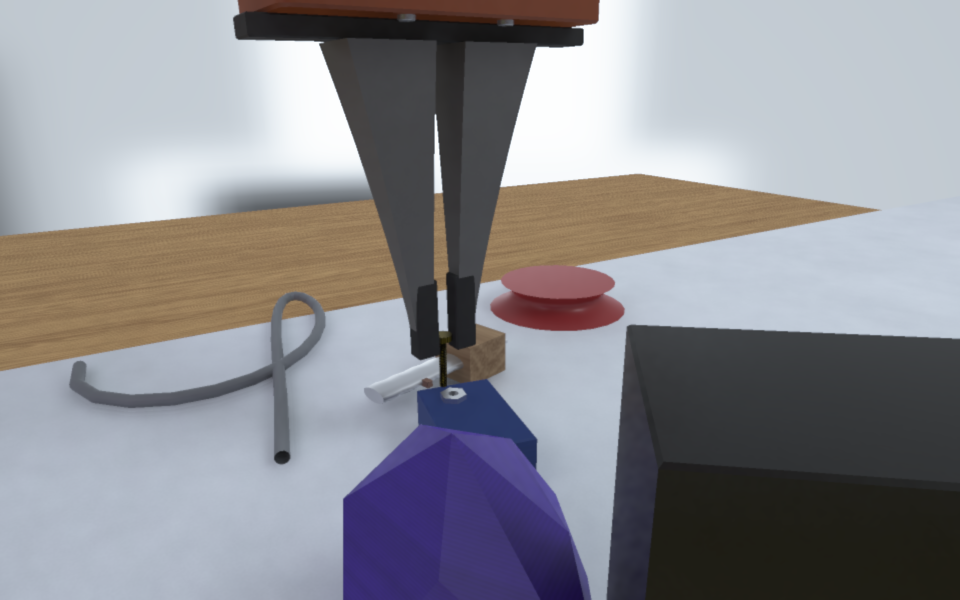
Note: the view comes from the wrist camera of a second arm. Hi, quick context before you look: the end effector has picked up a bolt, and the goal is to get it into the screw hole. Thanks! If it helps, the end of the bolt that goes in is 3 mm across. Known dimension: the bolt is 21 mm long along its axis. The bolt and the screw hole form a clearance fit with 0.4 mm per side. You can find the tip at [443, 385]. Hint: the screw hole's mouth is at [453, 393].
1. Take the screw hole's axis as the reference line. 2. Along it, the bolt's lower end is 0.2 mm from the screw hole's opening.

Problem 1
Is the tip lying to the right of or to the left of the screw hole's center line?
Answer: Left

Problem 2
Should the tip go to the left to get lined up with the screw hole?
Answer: No

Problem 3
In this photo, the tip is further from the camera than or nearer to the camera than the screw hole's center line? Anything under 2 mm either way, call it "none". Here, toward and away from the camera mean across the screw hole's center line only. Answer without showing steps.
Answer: Further

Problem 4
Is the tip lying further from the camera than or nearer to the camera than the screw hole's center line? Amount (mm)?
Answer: Further, 6 mm

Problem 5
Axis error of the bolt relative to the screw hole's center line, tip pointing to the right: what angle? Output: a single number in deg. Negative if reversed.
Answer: -1
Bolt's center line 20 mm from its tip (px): [442, 336]
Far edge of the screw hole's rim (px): [453, 390]
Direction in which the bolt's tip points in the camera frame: [0.00, 0.95, 0.32]
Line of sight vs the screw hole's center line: 62°
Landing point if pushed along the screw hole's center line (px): [443, 386]
